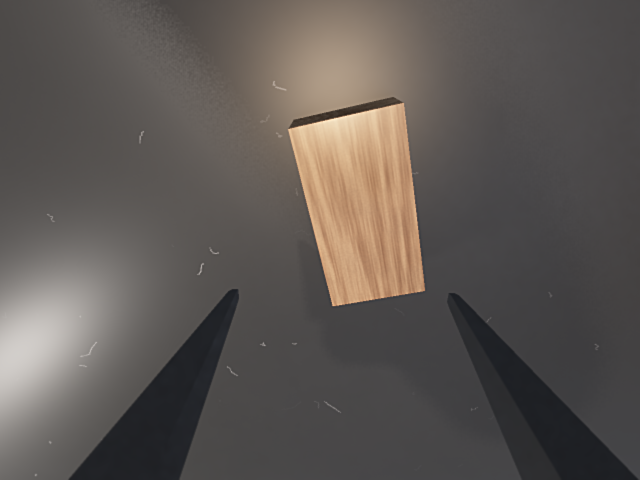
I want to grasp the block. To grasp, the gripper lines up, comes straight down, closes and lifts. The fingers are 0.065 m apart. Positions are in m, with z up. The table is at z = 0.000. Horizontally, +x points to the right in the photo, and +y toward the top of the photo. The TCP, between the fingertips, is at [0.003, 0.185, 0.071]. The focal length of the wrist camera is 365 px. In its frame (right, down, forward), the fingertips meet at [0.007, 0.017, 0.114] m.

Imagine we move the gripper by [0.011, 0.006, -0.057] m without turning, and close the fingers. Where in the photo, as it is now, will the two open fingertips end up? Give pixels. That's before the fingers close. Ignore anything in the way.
[290, 208] and [437, 210]

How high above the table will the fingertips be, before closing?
0.014 m

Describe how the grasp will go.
It's held firmly, and lifts cleanly.
